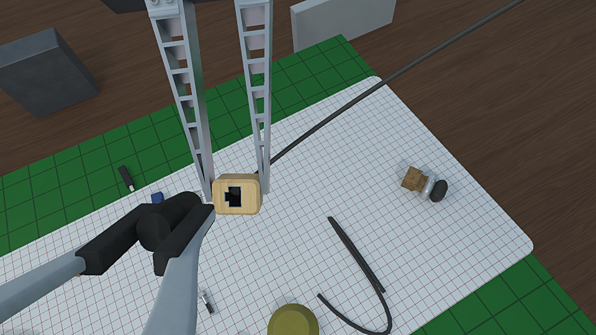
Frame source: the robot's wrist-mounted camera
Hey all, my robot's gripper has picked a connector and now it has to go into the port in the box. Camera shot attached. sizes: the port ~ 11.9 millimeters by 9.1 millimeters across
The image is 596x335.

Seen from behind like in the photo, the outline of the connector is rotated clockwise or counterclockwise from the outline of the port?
counterclockwise
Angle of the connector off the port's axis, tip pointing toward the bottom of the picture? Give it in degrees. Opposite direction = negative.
6
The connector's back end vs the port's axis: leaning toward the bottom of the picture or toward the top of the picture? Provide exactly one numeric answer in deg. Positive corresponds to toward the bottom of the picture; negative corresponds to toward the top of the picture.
-6
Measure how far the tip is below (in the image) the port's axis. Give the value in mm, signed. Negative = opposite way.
-5.3
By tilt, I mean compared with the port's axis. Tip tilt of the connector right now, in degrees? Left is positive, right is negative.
+2°
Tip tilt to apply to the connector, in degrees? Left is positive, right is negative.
-2°
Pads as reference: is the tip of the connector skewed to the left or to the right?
left
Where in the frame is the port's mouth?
(234, 196)
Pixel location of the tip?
(197, 202)
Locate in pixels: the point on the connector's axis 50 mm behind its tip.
(159, 228)
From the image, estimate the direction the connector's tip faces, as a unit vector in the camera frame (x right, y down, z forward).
[-0.03, -0.08, 1.00]
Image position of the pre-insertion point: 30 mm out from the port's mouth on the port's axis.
(224, 213)
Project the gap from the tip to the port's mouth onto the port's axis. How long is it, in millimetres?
30.2 mm
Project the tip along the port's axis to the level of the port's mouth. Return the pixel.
(212, 187)
